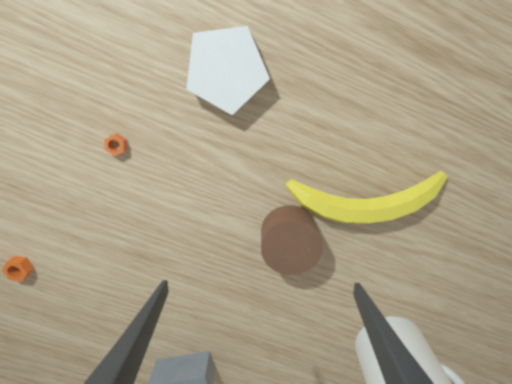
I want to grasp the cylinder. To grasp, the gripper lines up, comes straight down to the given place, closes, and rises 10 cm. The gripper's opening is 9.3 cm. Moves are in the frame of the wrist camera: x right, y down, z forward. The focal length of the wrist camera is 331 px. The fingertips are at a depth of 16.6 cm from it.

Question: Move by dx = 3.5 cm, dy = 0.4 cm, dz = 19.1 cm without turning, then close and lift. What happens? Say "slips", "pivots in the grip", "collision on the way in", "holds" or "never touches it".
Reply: holds
